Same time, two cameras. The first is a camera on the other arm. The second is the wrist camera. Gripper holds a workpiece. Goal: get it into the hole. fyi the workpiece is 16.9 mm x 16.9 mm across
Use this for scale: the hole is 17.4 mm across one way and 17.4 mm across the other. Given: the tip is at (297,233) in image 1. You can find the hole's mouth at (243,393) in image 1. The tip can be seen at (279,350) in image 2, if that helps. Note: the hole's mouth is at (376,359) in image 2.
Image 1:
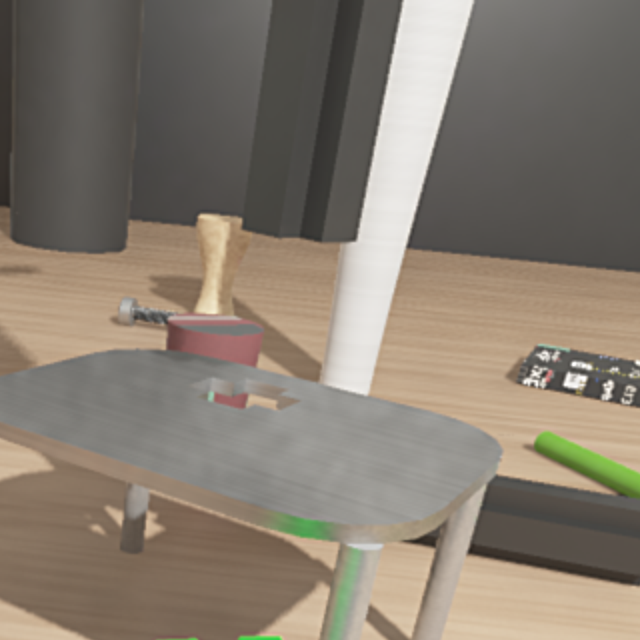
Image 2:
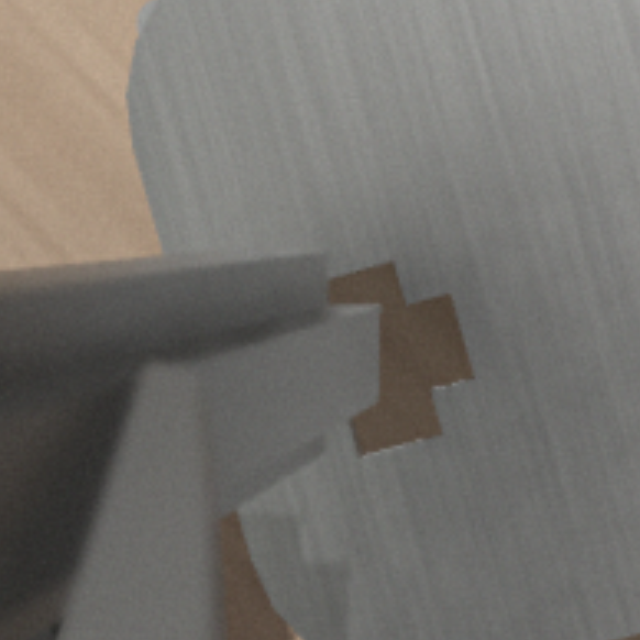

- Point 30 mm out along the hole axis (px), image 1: (273,199)
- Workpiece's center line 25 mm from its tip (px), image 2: (202,376)
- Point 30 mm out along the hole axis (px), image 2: (312,388)
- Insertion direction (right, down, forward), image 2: [0.08, -0.06, 1.00]
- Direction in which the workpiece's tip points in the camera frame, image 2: [0.08, -0.06, 1.00]
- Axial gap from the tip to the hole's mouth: 25.5 mm
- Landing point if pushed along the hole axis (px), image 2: (337,331)
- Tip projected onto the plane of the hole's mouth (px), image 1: (271,395)
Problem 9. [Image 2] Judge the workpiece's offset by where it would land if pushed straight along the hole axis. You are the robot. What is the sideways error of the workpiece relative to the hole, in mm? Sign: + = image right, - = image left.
-3.7 mm
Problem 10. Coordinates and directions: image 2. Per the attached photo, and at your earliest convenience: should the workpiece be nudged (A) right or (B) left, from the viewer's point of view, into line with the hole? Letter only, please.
A
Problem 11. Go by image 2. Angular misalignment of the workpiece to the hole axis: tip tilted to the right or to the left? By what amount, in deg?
0°
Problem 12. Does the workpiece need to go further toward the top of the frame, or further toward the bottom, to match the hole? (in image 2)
Further toward the bottom
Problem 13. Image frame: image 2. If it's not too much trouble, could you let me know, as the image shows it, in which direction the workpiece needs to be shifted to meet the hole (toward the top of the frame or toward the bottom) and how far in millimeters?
Toward the bottom of the frame, 2.7 mm
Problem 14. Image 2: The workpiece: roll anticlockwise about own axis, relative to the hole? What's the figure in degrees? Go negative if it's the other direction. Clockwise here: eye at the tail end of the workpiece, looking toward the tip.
-17
